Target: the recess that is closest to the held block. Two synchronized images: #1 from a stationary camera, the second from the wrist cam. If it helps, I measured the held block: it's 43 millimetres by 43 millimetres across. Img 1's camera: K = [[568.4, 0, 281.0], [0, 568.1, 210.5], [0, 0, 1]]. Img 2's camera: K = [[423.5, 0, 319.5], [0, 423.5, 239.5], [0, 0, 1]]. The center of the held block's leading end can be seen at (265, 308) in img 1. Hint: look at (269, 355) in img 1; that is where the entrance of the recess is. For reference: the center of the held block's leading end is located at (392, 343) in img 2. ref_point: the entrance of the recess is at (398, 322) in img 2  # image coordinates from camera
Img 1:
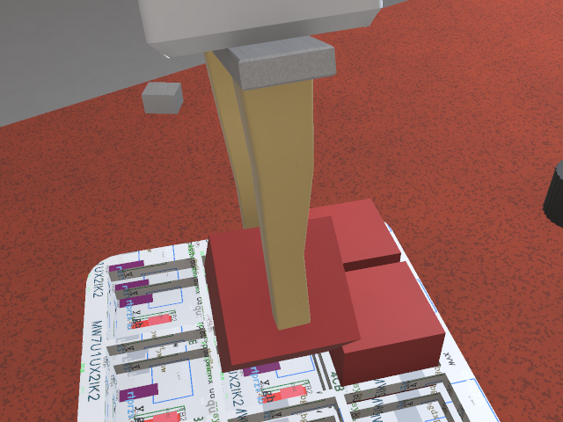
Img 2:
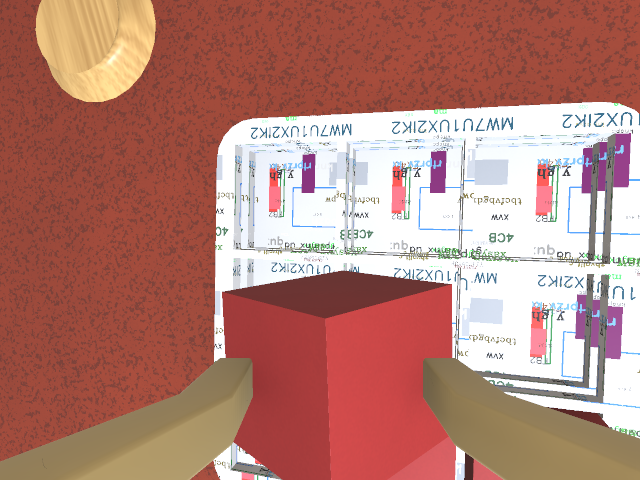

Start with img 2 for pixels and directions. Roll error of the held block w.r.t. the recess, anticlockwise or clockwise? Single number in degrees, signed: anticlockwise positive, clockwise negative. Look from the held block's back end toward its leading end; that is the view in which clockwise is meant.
2
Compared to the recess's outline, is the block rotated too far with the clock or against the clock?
against
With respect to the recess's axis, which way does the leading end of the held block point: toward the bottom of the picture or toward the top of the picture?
Up
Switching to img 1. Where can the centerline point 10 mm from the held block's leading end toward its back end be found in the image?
(268, 304)
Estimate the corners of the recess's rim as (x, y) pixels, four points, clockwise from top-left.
(212, 326), (306, 308), (332, 388), (226, 411)
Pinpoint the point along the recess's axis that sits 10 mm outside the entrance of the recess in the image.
(268, 341)
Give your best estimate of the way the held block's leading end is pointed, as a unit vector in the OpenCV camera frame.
[-0.16, 0.32, 0.93]
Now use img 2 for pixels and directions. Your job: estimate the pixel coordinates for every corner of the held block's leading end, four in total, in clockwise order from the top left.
(342, 270), (451, 284), (453, 433), (346, 388)
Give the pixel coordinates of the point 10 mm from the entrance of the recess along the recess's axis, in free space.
(396, 328)
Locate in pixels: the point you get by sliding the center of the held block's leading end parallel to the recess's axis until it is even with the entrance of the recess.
(399, 322)
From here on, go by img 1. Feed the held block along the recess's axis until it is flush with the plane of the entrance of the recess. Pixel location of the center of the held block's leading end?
(268, 355)
